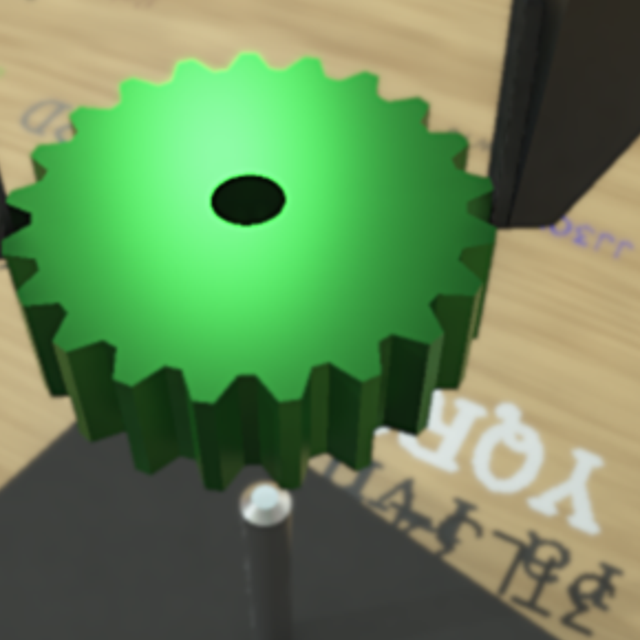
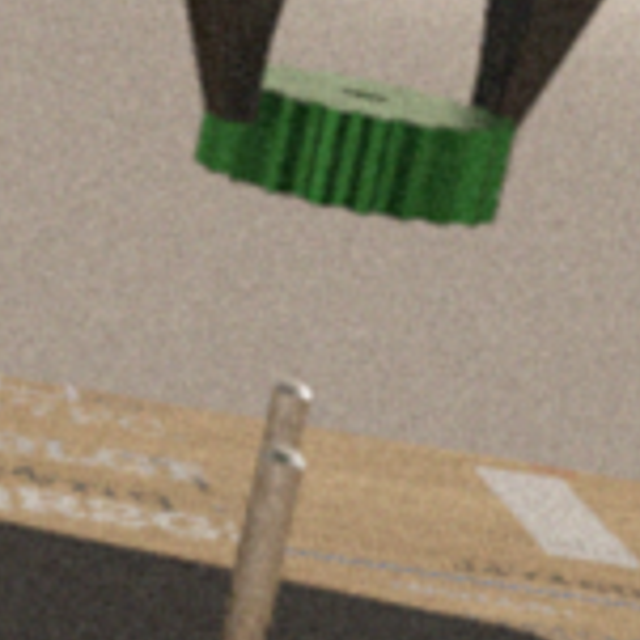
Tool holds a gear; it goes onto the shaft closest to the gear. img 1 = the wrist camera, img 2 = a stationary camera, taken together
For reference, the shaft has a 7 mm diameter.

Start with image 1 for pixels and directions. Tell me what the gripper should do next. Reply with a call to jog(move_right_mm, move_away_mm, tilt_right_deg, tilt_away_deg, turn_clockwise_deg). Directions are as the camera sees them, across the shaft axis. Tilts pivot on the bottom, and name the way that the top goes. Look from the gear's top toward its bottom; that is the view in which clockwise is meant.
jog(0.0, 0.0, 0, 0, 0)
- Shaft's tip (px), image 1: (265,497)
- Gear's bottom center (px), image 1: (253,297)
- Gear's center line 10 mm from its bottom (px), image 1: (249,232)
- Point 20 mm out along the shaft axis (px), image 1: (260,415)
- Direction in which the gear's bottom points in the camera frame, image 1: [0.06, 0.60, 0.80]
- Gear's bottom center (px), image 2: (343,188)
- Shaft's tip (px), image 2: (285,449)
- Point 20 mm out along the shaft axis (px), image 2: (312,328)
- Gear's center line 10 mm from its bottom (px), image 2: (358,124)
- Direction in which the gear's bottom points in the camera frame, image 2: [-0.18, 0.91, 0.37]
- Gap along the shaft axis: 42 mm
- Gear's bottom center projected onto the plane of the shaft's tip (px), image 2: (285,449)
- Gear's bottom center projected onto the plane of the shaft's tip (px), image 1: (265,497)
